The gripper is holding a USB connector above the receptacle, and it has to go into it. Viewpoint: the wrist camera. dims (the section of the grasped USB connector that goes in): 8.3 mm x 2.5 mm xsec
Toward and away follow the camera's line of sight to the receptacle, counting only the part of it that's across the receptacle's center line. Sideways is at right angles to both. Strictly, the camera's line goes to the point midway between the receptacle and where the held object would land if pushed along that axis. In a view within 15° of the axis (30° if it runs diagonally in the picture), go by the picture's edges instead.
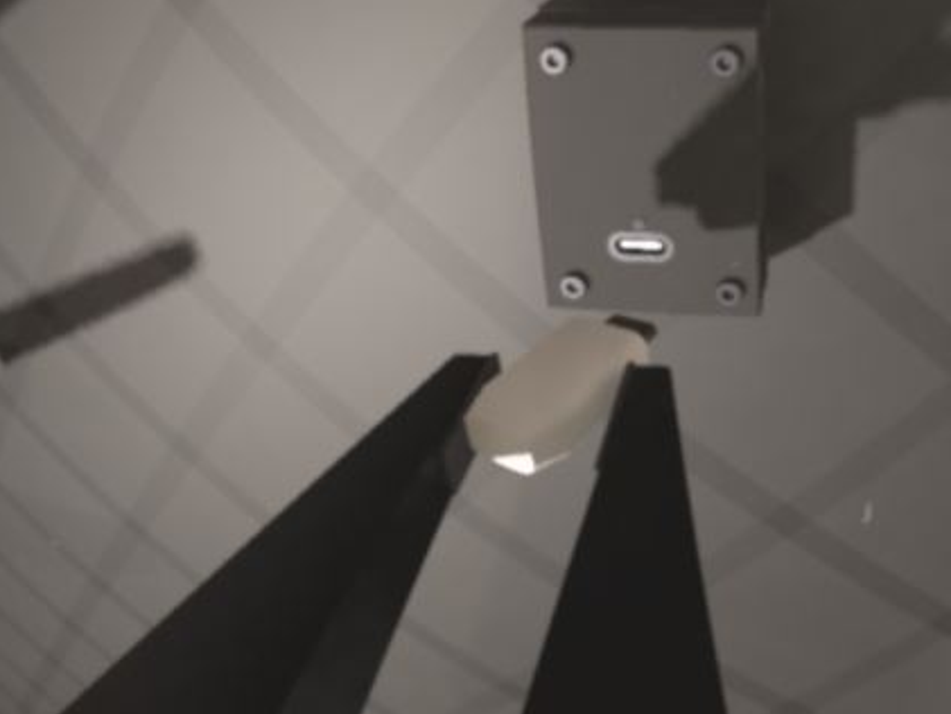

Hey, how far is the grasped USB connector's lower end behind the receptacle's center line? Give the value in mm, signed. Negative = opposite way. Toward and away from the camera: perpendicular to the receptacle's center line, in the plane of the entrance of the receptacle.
2.8
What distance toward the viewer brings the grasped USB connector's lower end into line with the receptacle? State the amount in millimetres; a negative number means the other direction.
2.8
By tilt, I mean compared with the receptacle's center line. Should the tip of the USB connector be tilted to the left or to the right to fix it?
The tip should be tilted to the left.
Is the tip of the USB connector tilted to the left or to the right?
The tip is tilted to the right.
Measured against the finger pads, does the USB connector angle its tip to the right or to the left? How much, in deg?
Right, 21.7 degrees
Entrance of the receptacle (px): (640, 246)
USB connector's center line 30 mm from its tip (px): (514, 429)
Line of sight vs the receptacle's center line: 29.1 degrees
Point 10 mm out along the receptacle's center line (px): (630, 275)
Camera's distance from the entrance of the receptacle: 15.3 cm
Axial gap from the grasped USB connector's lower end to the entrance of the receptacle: 18.8 mm
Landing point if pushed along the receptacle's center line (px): (653, 266)
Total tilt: 21.7 degrees
